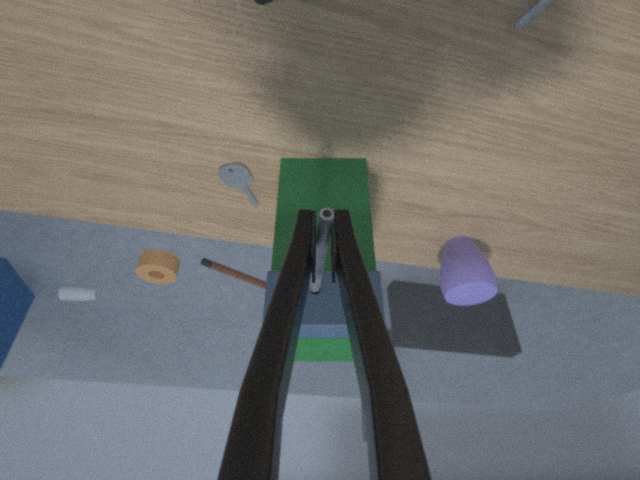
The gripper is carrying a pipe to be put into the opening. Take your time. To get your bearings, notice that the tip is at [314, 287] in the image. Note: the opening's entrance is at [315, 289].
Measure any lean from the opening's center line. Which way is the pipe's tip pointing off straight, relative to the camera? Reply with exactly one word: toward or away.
away
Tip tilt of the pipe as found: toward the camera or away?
As found, the tip is tilted 5.9° away from the camera.
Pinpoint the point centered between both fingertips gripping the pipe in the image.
[323, 225]
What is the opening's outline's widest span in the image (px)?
11
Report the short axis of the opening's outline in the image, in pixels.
9
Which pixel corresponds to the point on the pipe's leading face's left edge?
[309, 287]
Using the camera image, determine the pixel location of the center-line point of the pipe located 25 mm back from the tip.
[317, 269]
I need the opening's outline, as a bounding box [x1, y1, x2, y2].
[310, 285, 320, 294]
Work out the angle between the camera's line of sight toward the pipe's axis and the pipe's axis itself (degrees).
22.9
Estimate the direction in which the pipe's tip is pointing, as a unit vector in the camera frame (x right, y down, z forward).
[-0.08, 0.49, 0.87]
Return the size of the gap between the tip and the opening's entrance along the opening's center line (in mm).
2.3
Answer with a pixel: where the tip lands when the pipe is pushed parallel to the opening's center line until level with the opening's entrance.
[314, 289]
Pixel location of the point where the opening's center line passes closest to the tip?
[315, 287]
